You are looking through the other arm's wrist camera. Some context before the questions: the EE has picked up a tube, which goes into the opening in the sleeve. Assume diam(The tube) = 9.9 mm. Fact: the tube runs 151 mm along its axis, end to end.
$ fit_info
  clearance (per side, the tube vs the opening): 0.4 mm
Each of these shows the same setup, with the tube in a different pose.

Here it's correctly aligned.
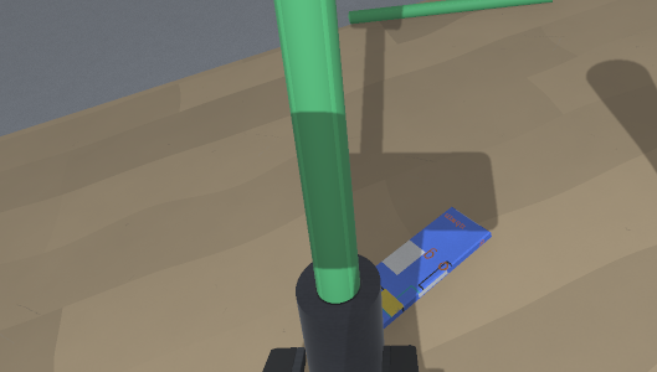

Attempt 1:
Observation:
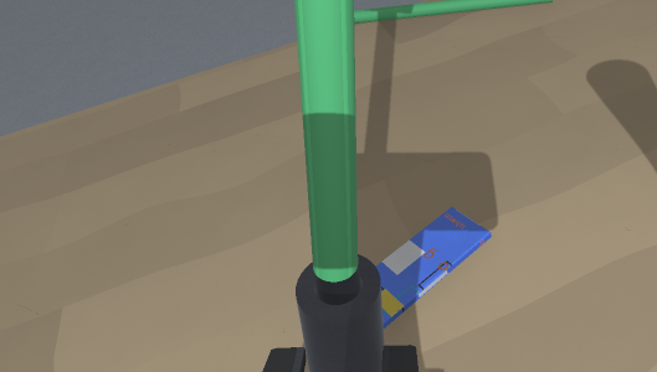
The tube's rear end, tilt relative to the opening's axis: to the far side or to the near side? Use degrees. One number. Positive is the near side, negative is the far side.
-2.1
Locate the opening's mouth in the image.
(338, 285)

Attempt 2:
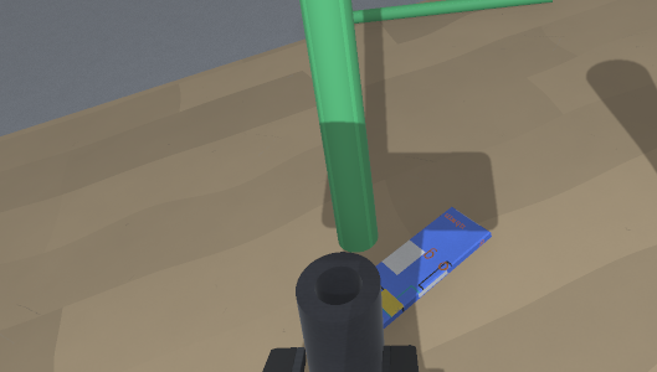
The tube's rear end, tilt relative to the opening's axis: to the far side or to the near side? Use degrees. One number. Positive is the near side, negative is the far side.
-3.1
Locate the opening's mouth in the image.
(338, 285)

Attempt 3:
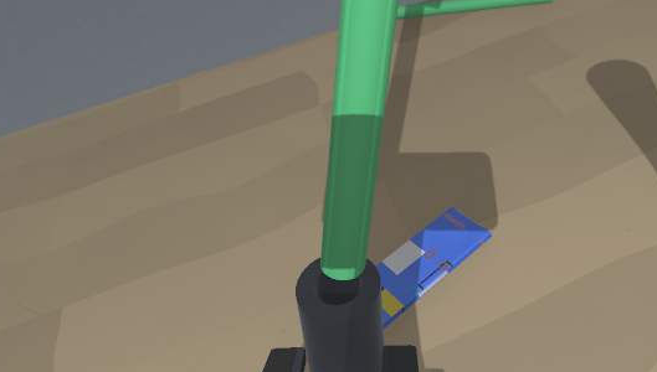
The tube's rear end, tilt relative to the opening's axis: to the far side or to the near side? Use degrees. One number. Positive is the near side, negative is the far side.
-3.6
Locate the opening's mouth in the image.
(338, 285)

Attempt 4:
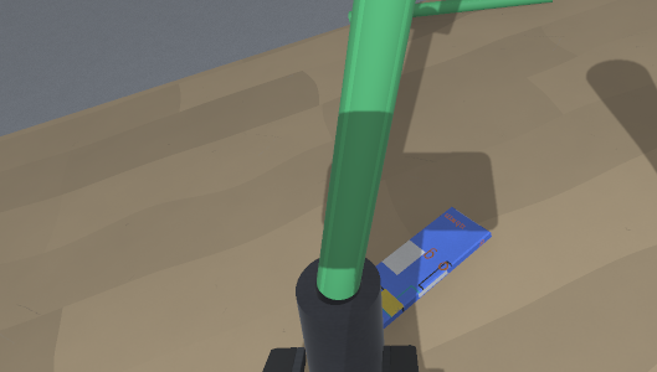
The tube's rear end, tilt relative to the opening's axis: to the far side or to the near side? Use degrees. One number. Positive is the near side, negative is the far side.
3.5
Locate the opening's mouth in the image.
(338, 285)

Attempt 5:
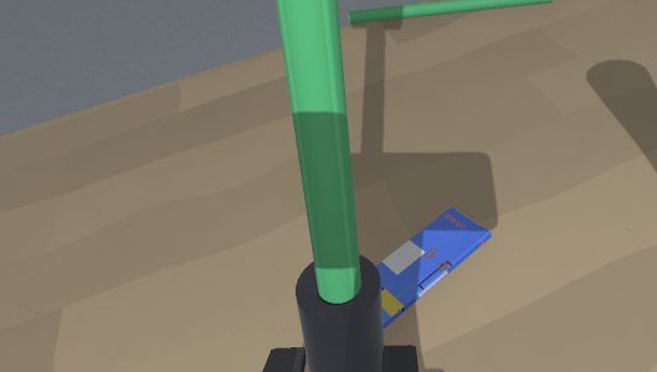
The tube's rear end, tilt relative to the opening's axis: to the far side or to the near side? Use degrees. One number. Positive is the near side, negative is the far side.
0.0
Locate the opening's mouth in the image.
(338, 285)

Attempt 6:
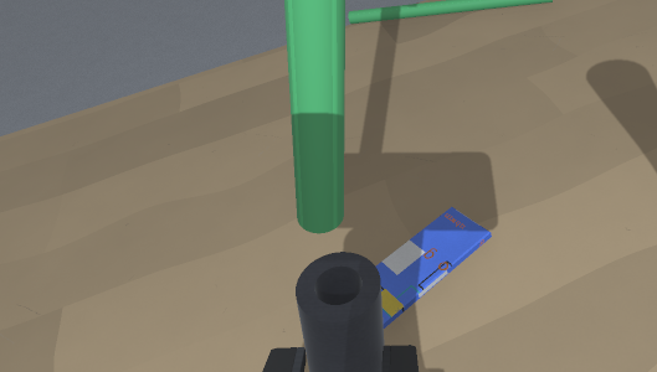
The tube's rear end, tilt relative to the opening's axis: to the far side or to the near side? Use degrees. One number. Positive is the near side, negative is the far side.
3.4
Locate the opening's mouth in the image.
(338, 285)

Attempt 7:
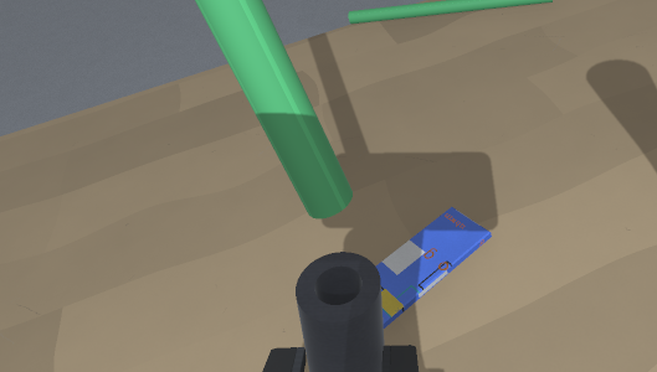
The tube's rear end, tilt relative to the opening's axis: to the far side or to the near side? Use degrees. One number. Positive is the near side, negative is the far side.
-7.9
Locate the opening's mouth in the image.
(338, 285)
